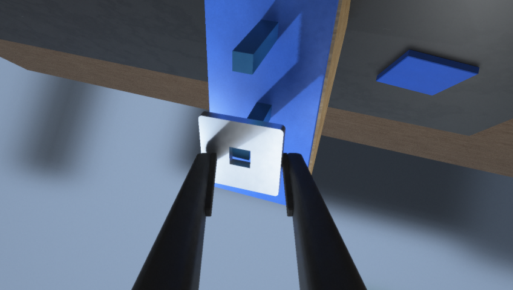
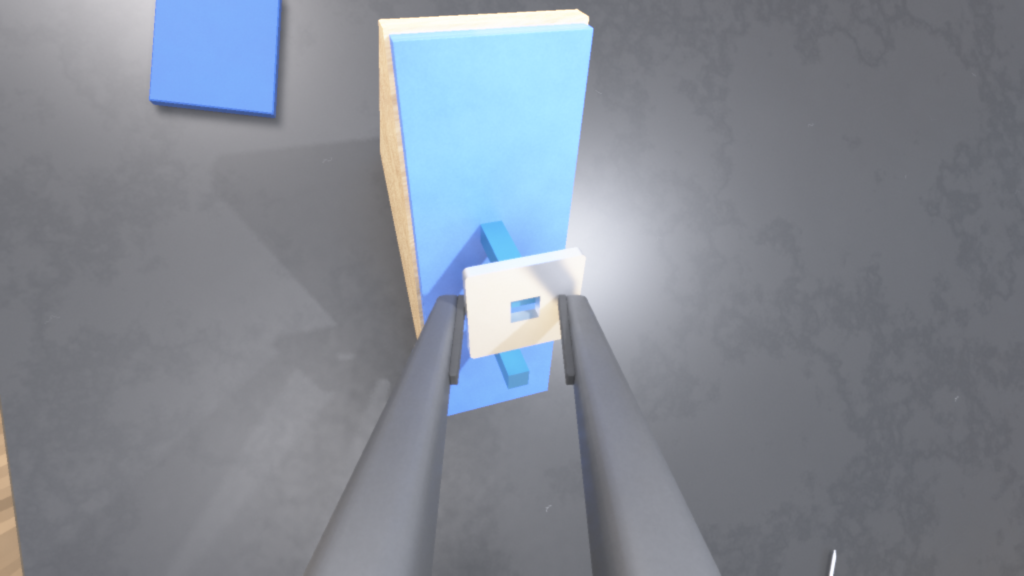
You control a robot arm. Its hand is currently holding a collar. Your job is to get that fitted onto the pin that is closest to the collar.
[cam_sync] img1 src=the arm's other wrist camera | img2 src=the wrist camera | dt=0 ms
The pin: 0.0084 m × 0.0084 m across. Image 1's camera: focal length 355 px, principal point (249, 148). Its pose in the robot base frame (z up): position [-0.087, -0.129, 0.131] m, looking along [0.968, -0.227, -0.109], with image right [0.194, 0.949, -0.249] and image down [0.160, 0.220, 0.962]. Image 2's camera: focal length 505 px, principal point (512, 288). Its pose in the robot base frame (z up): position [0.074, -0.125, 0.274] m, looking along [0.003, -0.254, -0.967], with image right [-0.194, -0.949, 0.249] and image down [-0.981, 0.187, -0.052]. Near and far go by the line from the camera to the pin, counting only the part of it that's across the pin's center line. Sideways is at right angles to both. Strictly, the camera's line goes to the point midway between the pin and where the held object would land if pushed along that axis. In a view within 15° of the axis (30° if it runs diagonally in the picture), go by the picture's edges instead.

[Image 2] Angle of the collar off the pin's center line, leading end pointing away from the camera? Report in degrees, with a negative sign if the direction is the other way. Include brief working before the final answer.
If it were straight, the collar would be seen about 47° from end-on
It's seen about 48° from end-on
Its back end leans 48 - 47 = 1° further from the camera, so its leading end points nearer to the camera
Answer: -1
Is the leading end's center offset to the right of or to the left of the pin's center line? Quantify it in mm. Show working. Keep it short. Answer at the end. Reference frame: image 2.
Leading end at (521, 300), pin at (524, 296)
Gap along the axis ≈ 1.1 mm
Pushed straight on, it lands at (520, 298)
Its miss has a component of 4.6 px to the left
Scale that way ≈ 3.06 px/mm
Offset = 4.6 / 3.06 = 1.5 mm
Answer: left, 1.5 mm
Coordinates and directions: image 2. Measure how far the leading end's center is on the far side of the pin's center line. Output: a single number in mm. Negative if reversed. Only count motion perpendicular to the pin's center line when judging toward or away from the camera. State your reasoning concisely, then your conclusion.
Image 2: leading end at (521, 300), pin at (524, 296)
Image 1: leading end at (242, 152), pin at (240, 151)
Let g be the gap along the axis, d the offset away from image 2's camera, and s the offset to the right in image 2
s ≈ -1.5 mm
In image 2 it looks 0.9 mm out along the axis: 0.73 g + 0.68 d = 0.9
In image 1 it looks -0.1 mm out along the axis: 0.68 g - 0.54 d + 0.5 s = -0.1
Solving: g = 1.1 mm, d = 0.2 mm
Answer: 0.2
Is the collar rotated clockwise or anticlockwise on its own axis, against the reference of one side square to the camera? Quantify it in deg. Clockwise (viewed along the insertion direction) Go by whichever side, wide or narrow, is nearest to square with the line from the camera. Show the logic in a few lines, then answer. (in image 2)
Across its leading end, its midline runs from (464, 312) to (574, 289)
Square to the camera, that would run from (468, 324) to (573, 277)
So it's rolled about 18° clockwise
Answer: clockwise, 18°
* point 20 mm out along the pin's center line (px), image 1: (224, 179)
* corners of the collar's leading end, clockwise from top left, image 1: (201, 110), (285, 124), (280, 190), (206, 174)
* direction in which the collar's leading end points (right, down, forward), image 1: [0.29, -0.57, 0.77]
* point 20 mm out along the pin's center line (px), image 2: (546, 339)
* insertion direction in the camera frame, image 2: [-0.31, -0.64, 0.70]
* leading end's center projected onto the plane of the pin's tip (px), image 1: (243, 150)
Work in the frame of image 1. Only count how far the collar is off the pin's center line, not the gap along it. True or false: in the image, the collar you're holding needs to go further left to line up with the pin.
True
